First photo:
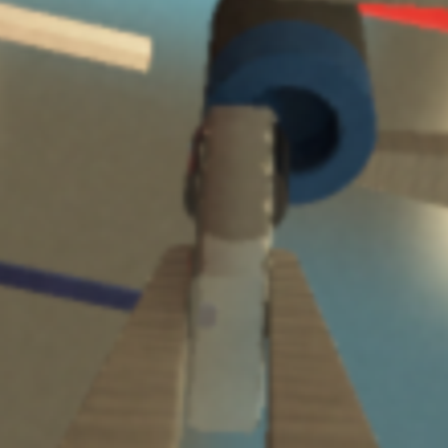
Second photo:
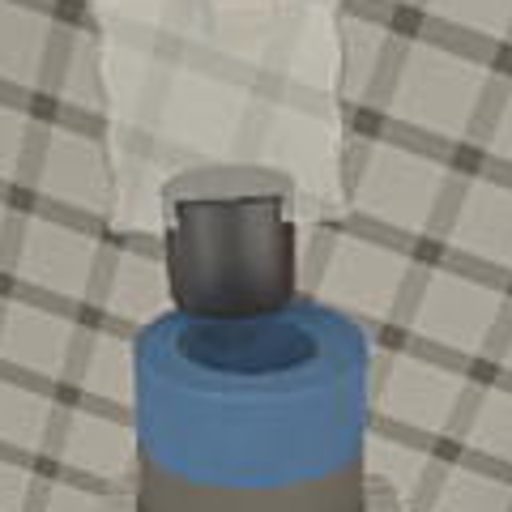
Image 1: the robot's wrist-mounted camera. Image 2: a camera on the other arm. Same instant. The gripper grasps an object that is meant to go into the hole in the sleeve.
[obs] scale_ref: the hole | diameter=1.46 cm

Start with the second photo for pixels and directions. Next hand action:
Tilt the object's rear end 2 deg right, pivoting on its leading end. Shift the object 1.9 mm right and 7.1 mm to the near side. Then slide it straight in.
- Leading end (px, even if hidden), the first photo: [239, 149]
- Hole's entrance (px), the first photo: [289, 132]
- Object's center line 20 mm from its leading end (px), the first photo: [234, 229]
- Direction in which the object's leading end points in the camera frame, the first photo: [0.03, -0.57, 0.82]
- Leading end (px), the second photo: [233, 294]
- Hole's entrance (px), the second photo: [250, 341]
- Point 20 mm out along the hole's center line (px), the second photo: [249, 164]
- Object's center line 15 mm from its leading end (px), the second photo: [226, 165]
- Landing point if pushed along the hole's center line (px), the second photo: [233, 314]
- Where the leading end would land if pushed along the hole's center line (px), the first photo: [239, 140]

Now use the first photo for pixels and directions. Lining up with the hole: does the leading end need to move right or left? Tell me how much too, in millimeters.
7.2 mm right

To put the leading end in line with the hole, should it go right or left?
Right

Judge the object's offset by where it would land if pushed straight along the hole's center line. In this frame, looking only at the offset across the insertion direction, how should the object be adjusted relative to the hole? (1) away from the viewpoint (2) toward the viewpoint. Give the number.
2

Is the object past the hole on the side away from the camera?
Yes
